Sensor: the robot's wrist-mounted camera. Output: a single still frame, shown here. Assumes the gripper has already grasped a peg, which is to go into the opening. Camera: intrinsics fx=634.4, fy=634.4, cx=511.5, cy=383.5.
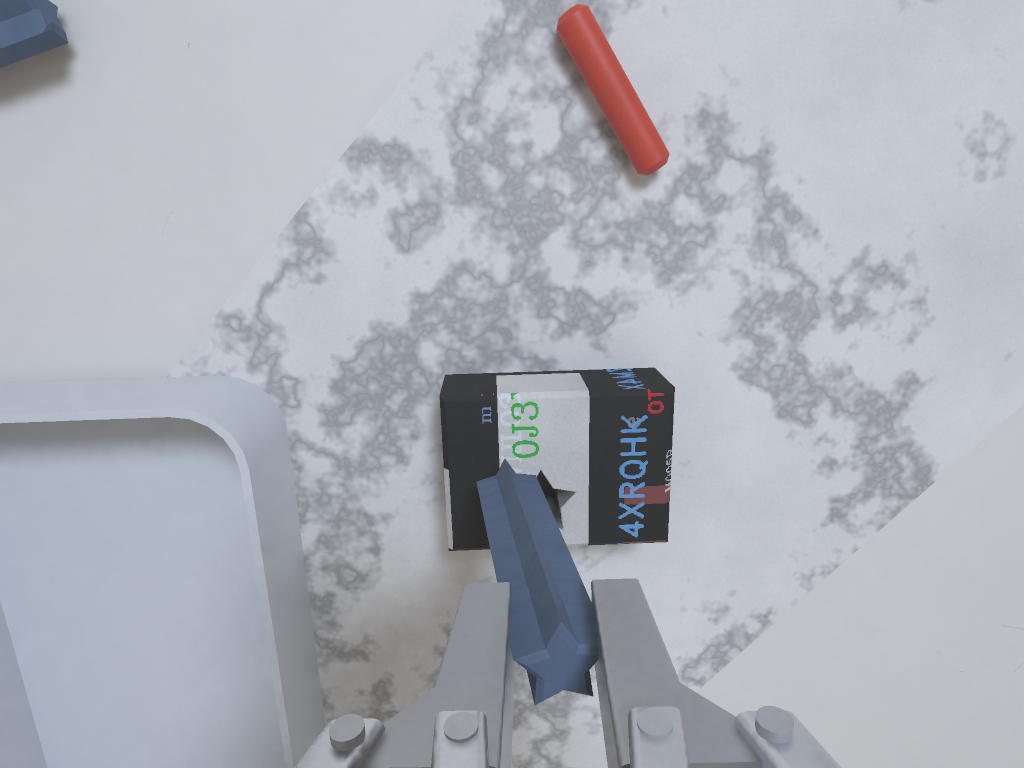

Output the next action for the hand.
Swing the peg's tail end 6 degrees to the left, pivoting on its tip. Move the peg 9.4 mm to the right and 11.2 mm away from the viewer. Then guide it straight in.
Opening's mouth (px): (541,504)
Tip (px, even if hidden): (506,485)
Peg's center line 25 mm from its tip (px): (519,527)
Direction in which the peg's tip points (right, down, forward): [-0.14, -0.26, 0.96]
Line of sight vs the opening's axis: 27 degrees
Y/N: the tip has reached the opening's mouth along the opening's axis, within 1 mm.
No
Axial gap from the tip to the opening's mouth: 8.4 mm
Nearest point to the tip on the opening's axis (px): (543,517)
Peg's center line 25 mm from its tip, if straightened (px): (508,529)
